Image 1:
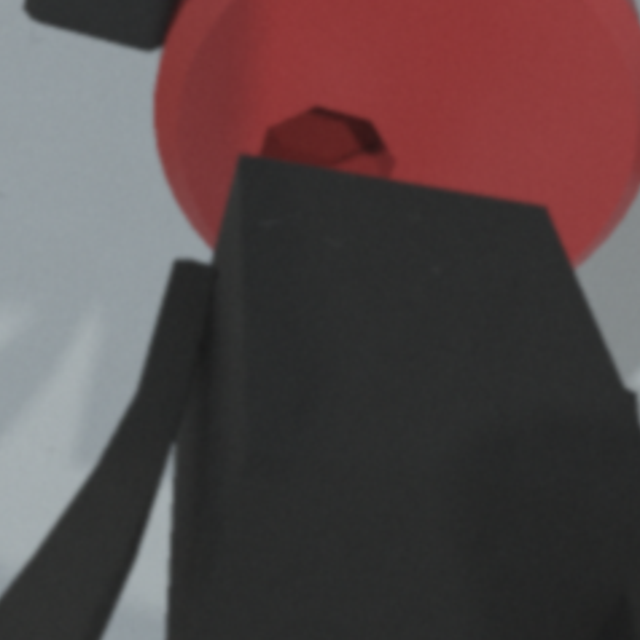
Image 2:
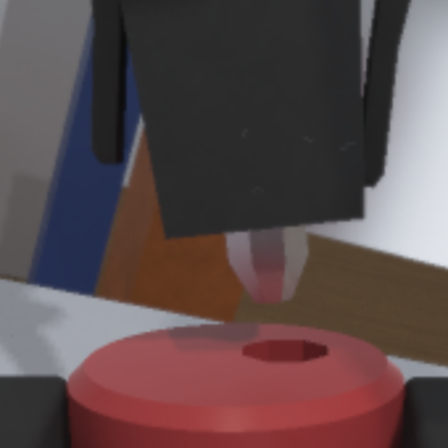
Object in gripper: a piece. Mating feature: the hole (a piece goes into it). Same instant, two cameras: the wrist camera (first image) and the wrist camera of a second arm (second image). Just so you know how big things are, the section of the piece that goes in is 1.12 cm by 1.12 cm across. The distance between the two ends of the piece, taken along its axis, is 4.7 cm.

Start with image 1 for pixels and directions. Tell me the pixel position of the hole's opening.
[324, 167]

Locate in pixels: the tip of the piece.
[343, 217]

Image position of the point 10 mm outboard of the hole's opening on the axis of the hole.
[324, 228]

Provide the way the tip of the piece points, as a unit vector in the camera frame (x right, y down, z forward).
[-0.16, -0.68, 0.72]

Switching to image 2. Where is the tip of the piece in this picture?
[272, 298]

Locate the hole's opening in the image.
[285, 350]

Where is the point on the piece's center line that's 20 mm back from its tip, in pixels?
[258, 157]

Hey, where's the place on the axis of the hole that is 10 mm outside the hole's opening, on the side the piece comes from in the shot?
[285, 283]

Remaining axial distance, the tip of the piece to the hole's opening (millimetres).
7.7 mm

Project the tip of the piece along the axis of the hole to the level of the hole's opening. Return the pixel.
[273, 350]

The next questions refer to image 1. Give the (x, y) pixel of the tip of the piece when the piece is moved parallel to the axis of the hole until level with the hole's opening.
[343, 171]

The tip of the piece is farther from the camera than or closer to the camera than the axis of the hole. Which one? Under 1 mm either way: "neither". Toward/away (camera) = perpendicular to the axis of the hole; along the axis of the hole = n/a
neither

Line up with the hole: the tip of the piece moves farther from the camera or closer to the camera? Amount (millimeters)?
0.4 mm closer

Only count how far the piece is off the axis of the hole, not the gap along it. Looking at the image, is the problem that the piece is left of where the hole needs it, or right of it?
It's right of it.

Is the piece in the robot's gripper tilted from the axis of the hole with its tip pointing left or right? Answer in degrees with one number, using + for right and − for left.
-5

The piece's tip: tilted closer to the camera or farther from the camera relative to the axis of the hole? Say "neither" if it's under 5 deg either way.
neither

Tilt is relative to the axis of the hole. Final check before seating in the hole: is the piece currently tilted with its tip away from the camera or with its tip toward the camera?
It is tilted with its tip 2° toward the camera.

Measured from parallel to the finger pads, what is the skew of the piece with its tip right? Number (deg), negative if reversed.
-10

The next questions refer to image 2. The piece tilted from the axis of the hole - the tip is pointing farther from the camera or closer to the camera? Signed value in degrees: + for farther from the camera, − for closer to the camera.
-1
